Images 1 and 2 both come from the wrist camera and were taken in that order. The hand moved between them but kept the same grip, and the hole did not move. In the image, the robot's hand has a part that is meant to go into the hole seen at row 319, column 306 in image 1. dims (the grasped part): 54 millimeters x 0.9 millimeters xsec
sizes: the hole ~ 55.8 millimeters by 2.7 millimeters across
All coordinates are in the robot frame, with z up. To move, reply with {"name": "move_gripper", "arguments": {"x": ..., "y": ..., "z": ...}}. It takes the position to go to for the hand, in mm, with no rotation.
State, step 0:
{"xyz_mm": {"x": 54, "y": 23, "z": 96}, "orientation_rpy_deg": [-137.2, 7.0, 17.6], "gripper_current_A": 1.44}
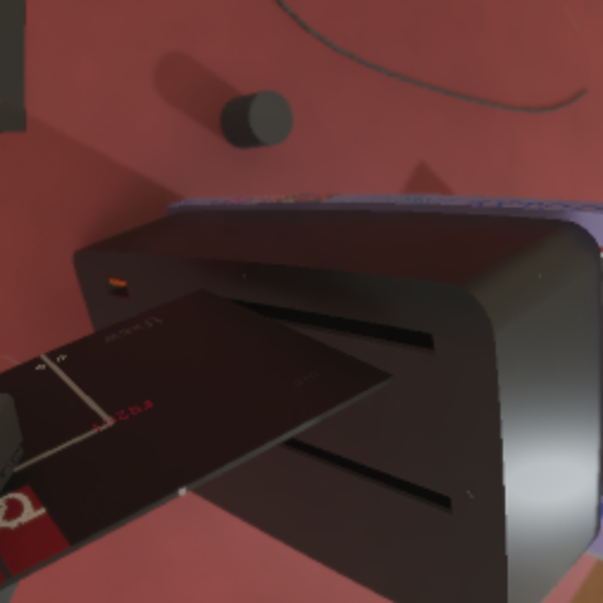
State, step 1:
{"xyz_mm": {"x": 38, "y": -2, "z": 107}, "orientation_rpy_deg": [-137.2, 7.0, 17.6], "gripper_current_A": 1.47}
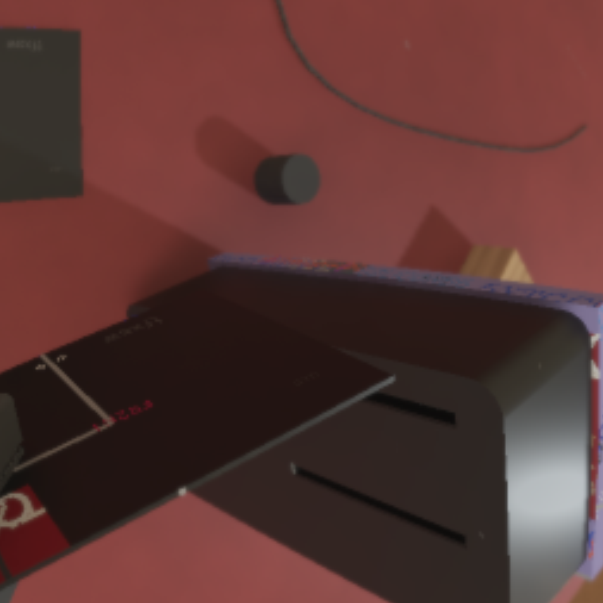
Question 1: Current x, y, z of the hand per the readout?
{"x": 38, "y": -2, "z": 107}
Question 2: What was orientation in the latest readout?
[-137.2, 7.0, 17.6]
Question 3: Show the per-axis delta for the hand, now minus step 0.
{"x": -16, "y": -25, "z": 11}
